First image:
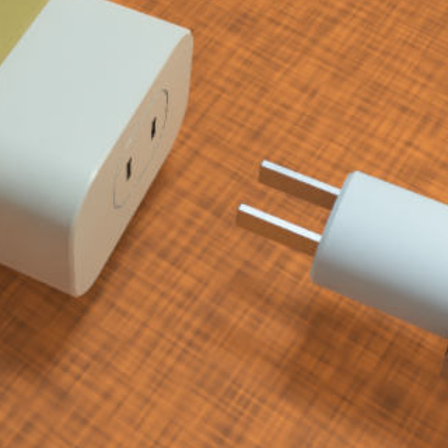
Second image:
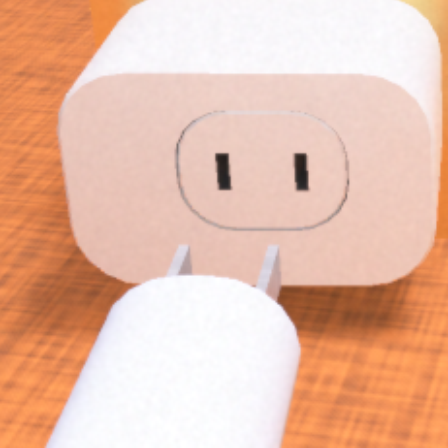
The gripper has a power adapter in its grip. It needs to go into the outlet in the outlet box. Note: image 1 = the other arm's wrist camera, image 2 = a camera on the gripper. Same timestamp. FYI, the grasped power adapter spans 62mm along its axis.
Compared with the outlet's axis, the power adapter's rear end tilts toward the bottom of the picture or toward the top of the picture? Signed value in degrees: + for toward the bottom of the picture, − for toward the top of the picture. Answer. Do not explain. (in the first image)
0
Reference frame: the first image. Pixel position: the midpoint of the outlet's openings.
[141, 148]
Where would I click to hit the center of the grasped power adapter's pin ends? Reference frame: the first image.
[248, 192]
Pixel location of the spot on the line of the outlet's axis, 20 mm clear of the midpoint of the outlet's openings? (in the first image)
[225, 182]
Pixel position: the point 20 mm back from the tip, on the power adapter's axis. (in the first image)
[338, 228]
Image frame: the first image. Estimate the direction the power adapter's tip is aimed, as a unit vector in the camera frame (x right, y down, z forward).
[-0.89, -0.34, 0.31]
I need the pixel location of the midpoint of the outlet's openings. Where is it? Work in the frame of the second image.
[262, 171]
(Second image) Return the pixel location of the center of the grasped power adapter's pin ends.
[231, 262]
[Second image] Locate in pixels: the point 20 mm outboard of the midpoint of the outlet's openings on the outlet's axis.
[239, 241]
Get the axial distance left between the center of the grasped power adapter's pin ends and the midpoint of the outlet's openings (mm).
25
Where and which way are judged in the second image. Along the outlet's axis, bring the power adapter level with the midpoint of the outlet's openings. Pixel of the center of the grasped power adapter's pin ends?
[261, 171]
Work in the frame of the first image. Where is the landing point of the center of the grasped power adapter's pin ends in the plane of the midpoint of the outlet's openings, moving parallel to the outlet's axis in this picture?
[141, 149]
